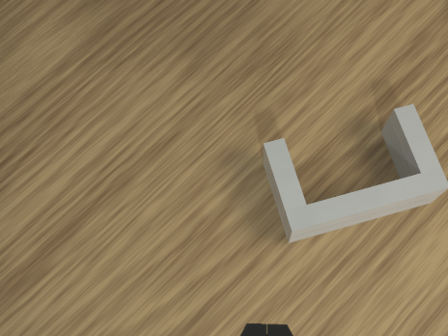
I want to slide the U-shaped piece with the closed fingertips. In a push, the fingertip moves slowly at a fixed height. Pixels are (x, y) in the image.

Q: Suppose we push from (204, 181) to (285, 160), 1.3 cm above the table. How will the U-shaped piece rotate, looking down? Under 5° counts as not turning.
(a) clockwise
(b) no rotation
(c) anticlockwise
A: a

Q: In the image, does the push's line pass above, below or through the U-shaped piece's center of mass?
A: Above it

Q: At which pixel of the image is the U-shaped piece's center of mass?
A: (354, 186)

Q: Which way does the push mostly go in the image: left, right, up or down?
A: right
